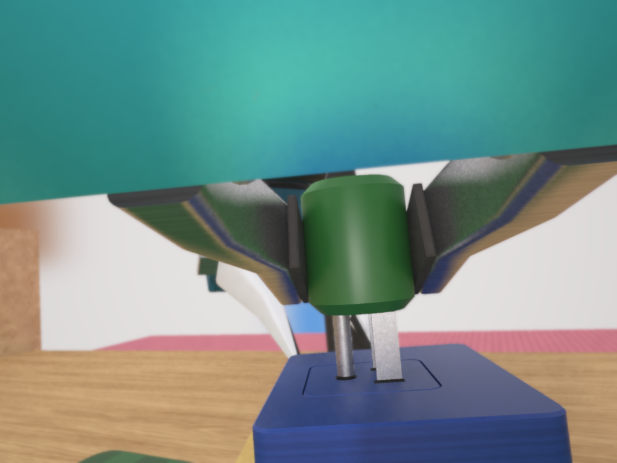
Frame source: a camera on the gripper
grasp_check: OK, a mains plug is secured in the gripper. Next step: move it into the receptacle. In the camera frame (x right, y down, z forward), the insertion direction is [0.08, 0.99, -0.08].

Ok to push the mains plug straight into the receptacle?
Yes. It's lined up and straight, so guide it straight in.
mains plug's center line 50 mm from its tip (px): (351, 193)
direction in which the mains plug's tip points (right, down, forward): [0.08, 0.99, -0.08]

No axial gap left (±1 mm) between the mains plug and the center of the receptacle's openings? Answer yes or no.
yes
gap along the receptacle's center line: 0 mm
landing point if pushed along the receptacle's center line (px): (367, 375)
